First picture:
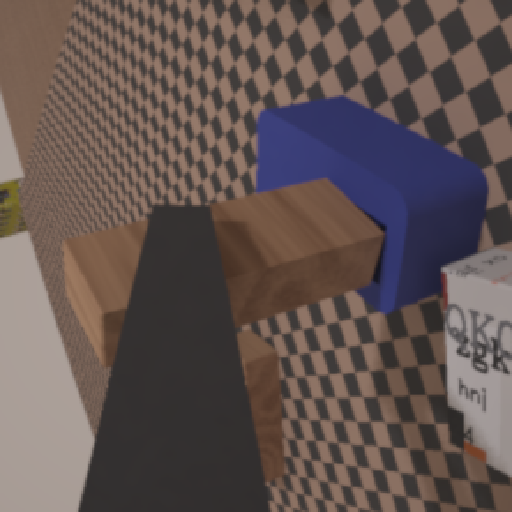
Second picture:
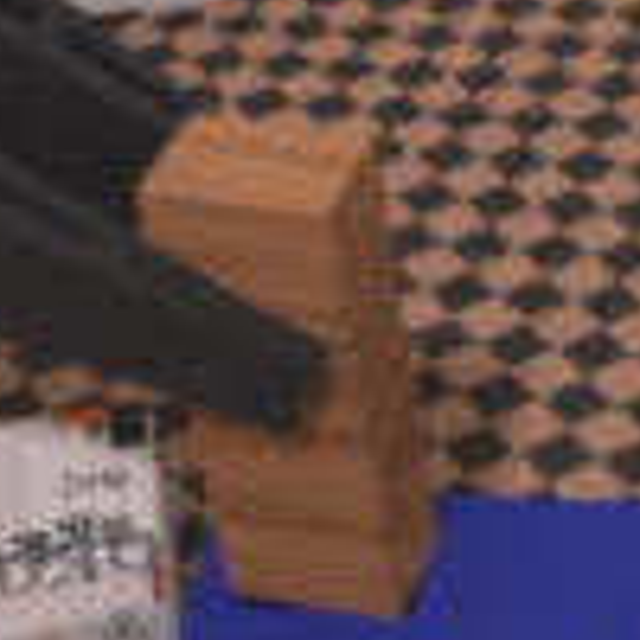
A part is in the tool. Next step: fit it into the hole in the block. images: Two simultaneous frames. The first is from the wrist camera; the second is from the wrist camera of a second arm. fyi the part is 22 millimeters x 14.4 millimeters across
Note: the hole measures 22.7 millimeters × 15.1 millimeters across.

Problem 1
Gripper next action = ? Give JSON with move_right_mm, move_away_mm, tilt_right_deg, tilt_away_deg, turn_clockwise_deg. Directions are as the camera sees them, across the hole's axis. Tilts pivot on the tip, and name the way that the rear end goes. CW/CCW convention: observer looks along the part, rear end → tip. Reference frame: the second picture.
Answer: {"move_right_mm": 0.1, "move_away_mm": 0.8, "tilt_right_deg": 0, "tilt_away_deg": 1, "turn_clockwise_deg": -10}
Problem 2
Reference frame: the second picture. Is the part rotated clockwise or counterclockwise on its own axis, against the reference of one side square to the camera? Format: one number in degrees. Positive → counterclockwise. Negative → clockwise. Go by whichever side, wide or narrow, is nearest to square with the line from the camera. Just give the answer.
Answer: -29
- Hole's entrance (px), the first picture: [351, 233]
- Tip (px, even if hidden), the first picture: [349, 230]
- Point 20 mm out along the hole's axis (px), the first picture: [276, 255]
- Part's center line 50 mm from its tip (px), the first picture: [143, 286]
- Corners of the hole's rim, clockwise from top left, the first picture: [324, 183], [386, 226], [378, 285], [320, 239]
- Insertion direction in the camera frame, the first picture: [0.90, -0.27, 0.33]
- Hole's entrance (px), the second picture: [336, 565]
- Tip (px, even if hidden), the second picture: [335, 568]
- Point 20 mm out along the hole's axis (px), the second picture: [313, 444]
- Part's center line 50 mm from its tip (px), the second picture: [274, 252]
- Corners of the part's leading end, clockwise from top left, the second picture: [278, 518], [433, 544], [395, 620], [236, 592]
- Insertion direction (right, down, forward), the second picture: [0.03, 0.77, 0.63]
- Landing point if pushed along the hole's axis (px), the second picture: [336, 570]
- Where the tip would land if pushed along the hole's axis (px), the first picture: [351, 229]
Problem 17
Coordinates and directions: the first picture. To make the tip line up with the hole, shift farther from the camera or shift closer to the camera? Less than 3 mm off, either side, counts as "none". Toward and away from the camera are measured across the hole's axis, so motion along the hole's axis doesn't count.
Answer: none
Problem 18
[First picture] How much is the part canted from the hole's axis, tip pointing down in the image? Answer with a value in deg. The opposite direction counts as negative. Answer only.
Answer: +1
